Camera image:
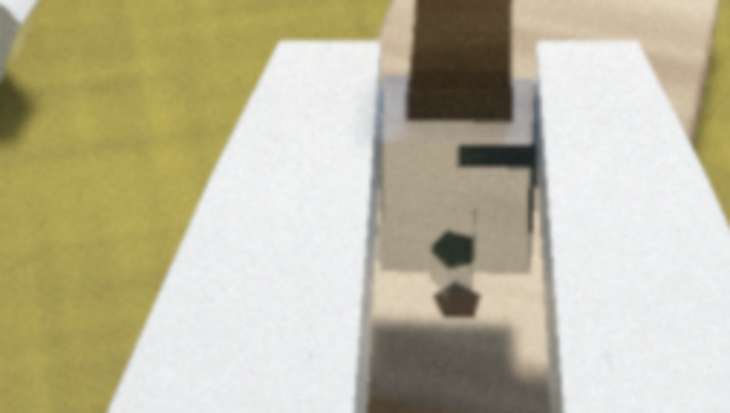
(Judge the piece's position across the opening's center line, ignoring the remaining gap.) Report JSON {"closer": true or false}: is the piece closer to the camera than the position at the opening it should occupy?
{"closer": true}
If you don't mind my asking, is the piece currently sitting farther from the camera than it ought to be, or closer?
closer
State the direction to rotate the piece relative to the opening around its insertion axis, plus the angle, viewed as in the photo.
clockwise, 13°
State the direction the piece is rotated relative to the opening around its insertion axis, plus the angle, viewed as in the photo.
counterclockwise, 13°
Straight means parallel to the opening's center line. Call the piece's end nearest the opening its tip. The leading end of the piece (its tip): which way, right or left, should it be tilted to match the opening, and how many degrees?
Left, 2°
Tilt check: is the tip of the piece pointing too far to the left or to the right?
right
